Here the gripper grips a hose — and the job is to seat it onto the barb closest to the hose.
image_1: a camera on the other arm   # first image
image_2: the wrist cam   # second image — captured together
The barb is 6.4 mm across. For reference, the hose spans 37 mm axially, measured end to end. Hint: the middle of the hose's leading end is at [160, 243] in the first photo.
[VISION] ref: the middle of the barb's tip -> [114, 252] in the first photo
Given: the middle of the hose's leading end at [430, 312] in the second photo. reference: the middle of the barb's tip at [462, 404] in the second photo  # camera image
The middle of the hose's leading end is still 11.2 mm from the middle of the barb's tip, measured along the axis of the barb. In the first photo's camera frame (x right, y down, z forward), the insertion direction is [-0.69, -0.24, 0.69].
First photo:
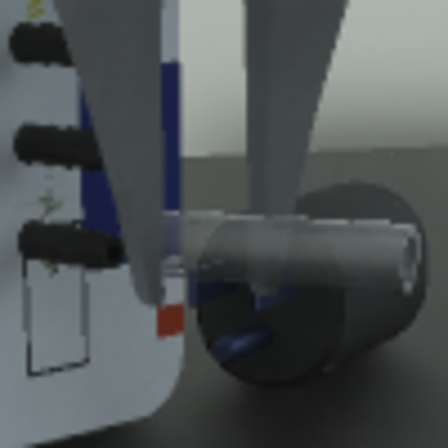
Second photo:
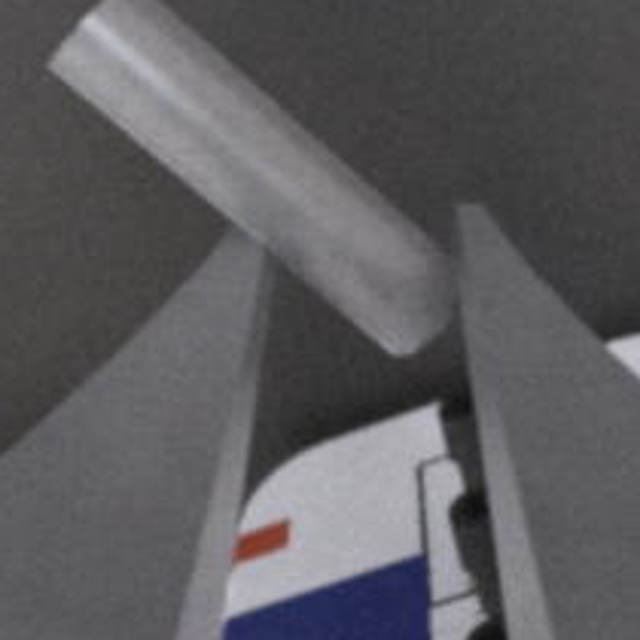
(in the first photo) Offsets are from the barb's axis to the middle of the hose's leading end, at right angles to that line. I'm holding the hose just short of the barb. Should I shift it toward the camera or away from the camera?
I should shift it away from the camera.

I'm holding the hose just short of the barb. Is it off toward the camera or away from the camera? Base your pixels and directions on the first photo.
It's off toward the camera.

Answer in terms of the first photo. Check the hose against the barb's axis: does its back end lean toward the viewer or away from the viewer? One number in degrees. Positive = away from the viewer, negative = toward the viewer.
25

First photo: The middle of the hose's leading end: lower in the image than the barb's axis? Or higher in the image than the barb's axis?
higher
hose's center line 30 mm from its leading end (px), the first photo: [359, 255]
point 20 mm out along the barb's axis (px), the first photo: [208, 267]
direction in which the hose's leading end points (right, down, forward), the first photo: [-0.93, -0.13, 0.35]
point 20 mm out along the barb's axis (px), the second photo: [380, 217]
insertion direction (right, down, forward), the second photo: [0.37, 0.87, 0.33]
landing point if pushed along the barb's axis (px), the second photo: [475, 416]
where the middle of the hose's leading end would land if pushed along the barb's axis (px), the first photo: [108, 236]
